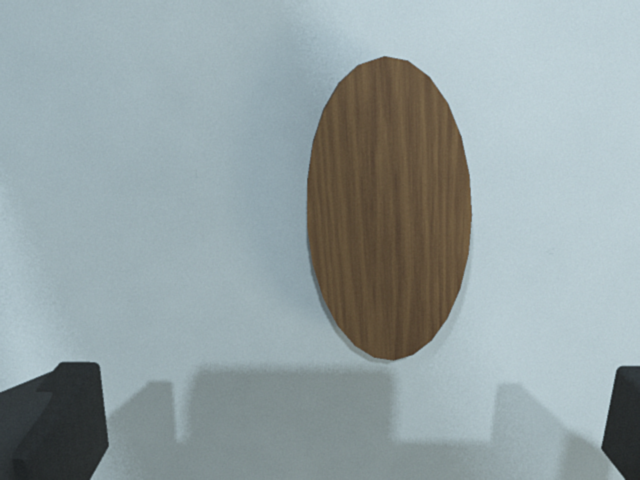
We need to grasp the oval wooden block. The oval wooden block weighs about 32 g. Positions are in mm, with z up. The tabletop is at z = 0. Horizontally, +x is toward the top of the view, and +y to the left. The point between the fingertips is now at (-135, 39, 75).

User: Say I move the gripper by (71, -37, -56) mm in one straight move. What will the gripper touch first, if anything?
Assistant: Nothing

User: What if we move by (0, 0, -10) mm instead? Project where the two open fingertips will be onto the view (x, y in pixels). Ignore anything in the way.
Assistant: (123, 378) and (582, 381)

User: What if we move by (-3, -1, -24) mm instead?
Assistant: (146, 361) and (556, 364)
